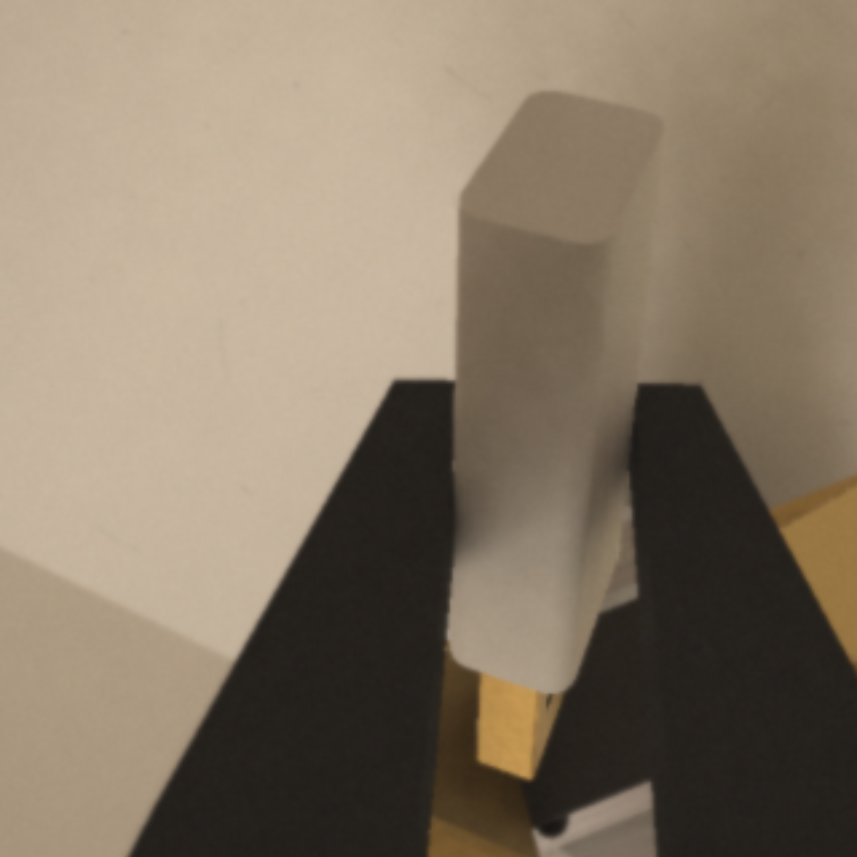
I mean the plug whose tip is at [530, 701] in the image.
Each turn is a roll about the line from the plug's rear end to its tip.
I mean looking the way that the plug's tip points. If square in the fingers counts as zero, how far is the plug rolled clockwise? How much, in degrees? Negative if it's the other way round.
+19
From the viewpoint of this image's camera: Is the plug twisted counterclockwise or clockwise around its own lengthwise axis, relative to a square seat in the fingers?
Clockwise
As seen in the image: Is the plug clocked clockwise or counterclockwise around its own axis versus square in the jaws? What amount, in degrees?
Clockwise, 19°
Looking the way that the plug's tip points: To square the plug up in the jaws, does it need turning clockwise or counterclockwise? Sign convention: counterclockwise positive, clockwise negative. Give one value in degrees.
+19
